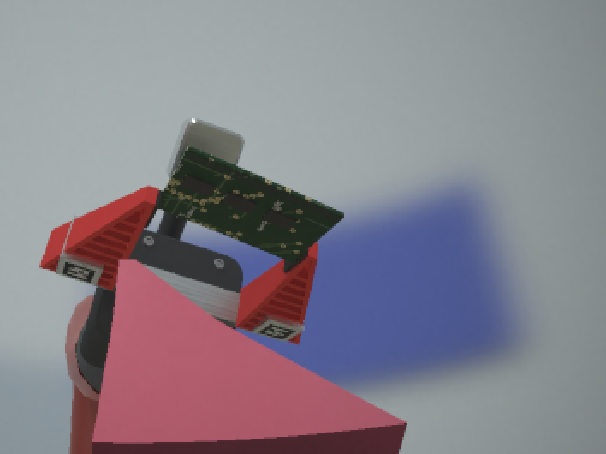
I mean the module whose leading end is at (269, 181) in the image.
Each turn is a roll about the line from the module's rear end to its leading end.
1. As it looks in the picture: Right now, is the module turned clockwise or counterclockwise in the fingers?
clockwise
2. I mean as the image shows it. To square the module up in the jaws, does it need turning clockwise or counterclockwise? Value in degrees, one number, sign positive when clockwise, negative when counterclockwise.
-4
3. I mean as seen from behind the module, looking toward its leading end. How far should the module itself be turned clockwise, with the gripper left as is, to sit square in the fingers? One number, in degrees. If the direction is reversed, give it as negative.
4
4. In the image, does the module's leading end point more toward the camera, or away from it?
toward
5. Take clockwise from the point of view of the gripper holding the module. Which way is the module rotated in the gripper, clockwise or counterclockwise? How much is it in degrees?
counterclockwise, 4°
